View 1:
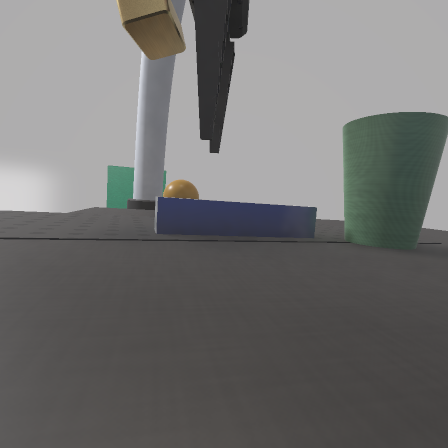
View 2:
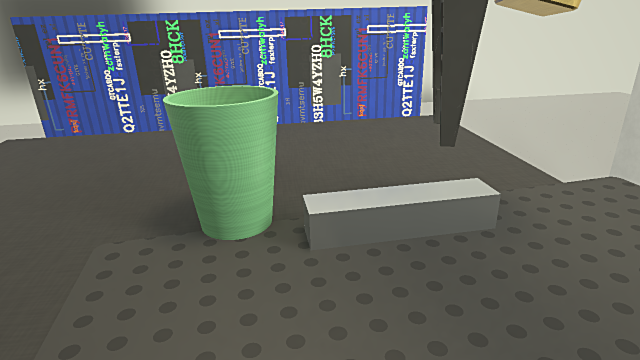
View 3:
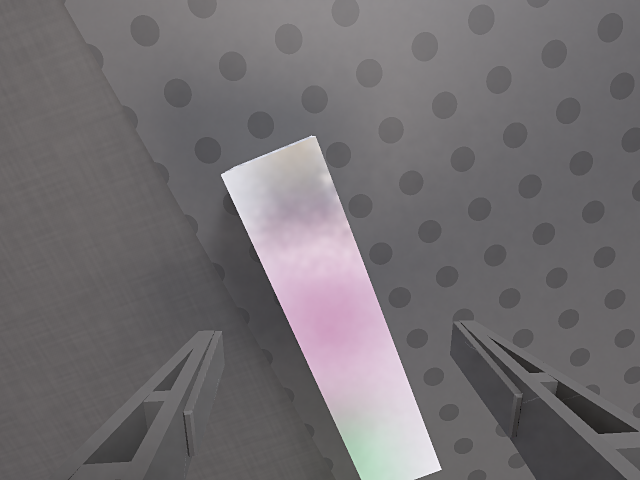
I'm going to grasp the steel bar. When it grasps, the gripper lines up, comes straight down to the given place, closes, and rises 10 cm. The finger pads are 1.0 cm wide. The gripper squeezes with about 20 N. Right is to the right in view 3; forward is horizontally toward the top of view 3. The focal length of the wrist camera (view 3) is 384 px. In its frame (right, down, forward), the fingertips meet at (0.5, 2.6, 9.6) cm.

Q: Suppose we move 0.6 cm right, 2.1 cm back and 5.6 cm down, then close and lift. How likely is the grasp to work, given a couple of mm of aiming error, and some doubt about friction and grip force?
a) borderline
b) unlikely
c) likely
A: a

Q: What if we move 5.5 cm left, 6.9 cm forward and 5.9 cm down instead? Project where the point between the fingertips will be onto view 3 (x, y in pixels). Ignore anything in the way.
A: (161, 77)

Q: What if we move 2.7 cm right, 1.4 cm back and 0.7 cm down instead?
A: (433, 369)

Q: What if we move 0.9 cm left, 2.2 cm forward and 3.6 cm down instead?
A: (301, 225)

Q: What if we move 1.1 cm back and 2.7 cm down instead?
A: (329, 328)

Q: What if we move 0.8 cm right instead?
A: (372, 341)

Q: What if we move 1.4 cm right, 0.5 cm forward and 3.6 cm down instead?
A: (369, 271)

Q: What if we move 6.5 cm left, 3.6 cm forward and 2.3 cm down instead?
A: (92, 189)

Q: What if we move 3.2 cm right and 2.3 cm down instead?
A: (433, 301)
